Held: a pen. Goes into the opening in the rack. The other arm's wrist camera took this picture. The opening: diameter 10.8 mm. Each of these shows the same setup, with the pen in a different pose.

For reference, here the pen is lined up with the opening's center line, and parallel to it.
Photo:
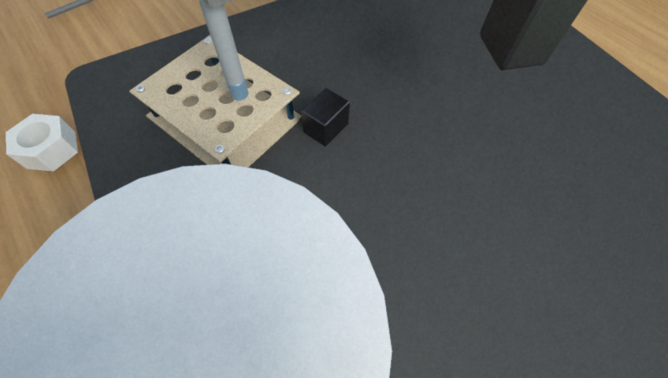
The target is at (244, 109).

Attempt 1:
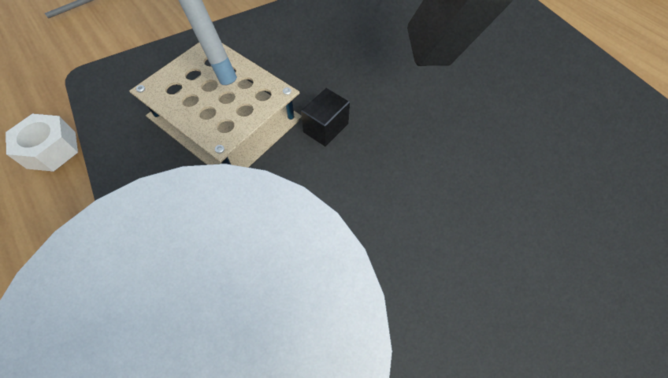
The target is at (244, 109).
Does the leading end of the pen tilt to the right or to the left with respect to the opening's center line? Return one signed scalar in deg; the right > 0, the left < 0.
7
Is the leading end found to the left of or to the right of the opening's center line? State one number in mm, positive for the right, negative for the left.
-3.5
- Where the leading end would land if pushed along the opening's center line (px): (238, 110)
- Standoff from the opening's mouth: 23.8 mm

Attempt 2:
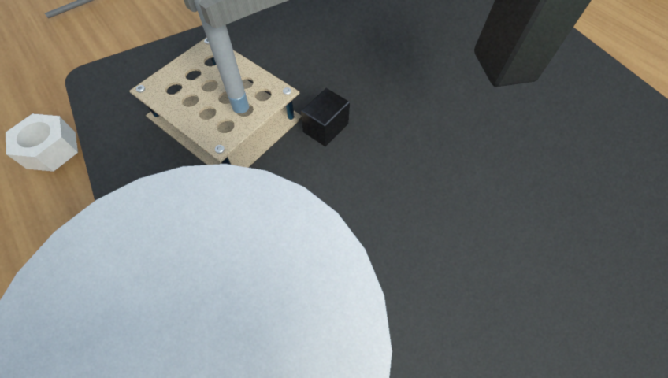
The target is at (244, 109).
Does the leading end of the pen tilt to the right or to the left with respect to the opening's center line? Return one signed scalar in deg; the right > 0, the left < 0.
0
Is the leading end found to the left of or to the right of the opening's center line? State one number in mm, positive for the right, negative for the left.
-1.8
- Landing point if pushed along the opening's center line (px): (242, 113)
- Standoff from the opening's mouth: 5.1 mm

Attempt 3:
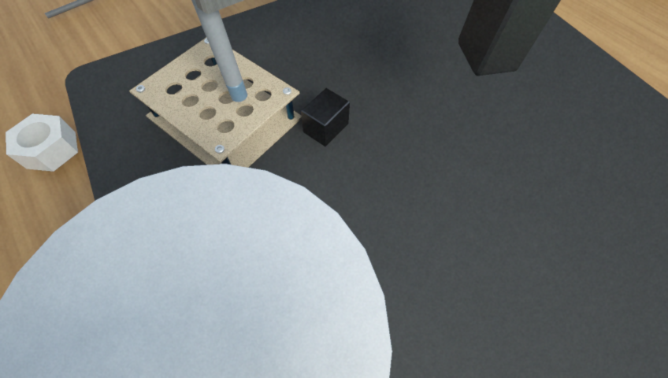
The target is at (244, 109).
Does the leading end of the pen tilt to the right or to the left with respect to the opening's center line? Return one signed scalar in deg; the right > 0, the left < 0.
2
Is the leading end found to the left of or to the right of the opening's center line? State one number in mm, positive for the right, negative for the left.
-0.6
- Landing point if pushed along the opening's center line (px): (241, 103)
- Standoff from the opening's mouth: 5.5 mm
